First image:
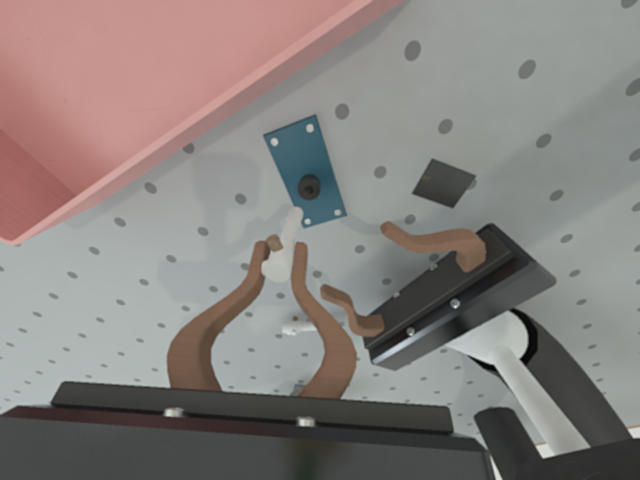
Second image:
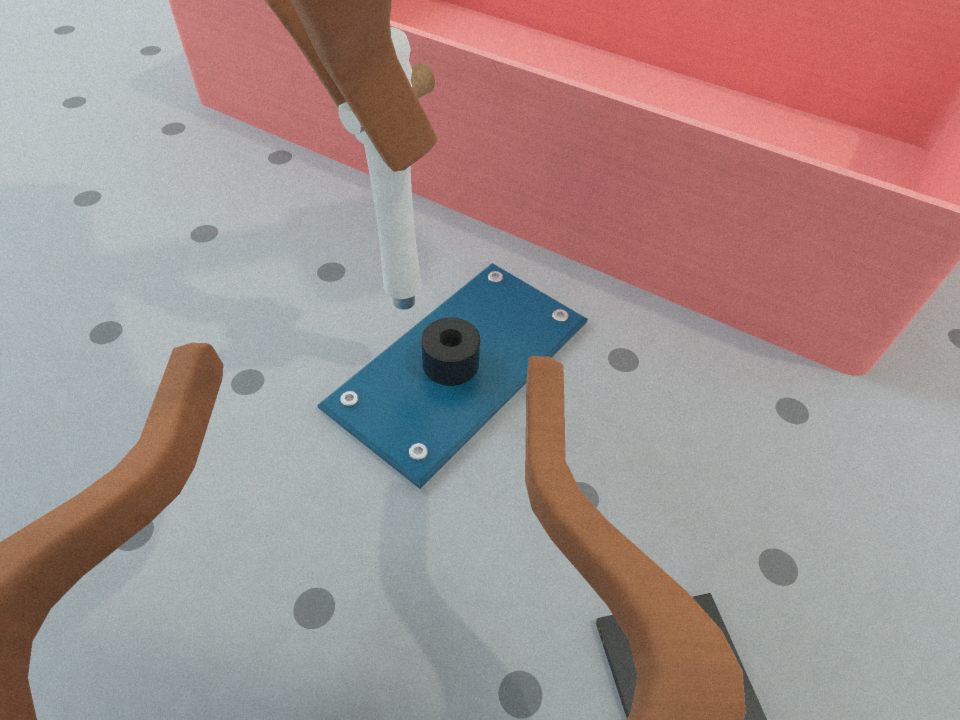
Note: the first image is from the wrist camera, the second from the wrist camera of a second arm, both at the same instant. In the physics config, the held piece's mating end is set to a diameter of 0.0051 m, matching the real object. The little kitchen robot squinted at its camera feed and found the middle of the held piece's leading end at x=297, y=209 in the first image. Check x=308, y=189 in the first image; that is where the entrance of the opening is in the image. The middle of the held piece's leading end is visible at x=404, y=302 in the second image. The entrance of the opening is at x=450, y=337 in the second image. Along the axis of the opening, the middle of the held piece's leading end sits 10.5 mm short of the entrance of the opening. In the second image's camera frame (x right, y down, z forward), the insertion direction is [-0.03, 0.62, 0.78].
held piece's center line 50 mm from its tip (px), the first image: x=281, y=260
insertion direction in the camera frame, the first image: [0.02, -0.56, 0.83]
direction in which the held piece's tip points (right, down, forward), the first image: [0.06, -0.57, 0.82]
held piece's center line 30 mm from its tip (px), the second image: x=391, y=189
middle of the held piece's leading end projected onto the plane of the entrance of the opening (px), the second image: x=406, y=332
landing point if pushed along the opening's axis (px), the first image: x=298, y=202
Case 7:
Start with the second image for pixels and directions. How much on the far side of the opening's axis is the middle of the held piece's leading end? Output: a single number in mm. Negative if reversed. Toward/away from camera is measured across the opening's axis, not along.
+2.0
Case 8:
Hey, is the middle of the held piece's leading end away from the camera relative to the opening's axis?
yes
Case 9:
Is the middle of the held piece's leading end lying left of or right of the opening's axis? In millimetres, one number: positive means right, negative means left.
-10.5
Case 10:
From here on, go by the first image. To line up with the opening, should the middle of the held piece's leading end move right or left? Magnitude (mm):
right, 4.6 mm
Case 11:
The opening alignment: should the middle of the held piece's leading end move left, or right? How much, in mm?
right, 4.6 mm
